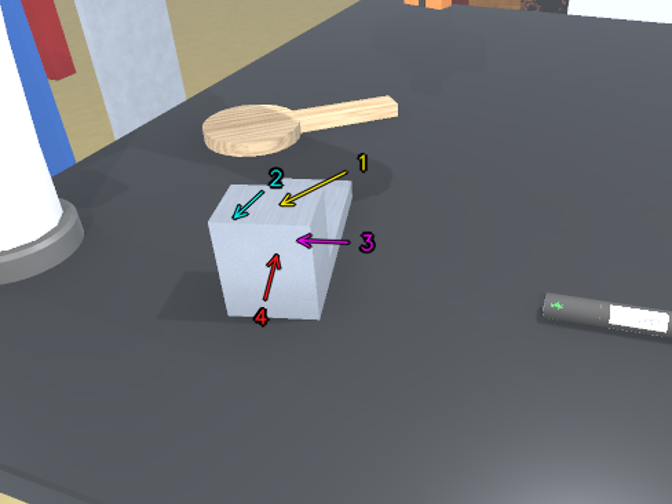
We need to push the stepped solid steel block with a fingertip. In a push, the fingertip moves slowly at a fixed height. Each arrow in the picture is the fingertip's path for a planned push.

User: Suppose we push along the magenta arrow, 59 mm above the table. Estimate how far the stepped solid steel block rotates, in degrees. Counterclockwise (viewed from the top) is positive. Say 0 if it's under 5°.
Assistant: -14
